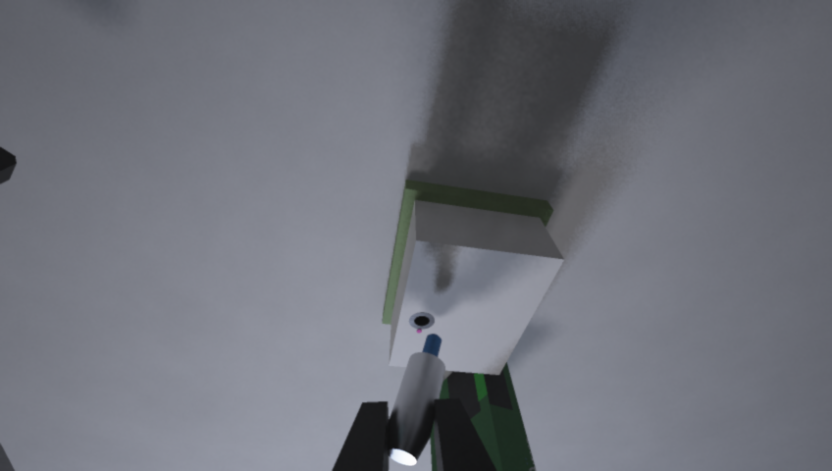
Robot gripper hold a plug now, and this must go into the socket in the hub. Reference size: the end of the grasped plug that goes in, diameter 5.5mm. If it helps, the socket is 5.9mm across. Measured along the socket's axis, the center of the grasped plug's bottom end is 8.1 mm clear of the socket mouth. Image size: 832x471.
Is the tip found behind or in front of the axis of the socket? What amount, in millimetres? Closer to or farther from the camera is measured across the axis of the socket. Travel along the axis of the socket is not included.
in front, 0.7 mm
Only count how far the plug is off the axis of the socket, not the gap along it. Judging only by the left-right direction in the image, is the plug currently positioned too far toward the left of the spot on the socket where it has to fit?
No
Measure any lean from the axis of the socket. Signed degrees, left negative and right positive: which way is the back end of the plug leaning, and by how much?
-16°
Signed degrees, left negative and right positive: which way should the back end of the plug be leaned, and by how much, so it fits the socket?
+16°
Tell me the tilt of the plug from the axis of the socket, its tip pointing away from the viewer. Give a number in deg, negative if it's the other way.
+1
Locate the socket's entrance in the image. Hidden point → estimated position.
(421, 320)
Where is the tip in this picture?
(434, 337)
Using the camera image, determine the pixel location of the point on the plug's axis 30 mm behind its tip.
(411, 422)
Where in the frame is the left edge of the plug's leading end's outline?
(429, 336)
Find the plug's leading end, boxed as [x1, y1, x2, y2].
[429, 333, 439, 340]
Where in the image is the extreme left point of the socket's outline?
(414, 321)
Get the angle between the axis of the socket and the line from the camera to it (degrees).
50°
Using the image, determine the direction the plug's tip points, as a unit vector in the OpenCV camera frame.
[0.27, -0.56, 0.78]
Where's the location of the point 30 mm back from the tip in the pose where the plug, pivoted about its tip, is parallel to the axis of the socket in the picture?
(441, 427)
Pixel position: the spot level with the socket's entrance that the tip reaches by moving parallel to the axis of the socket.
(433, 319)
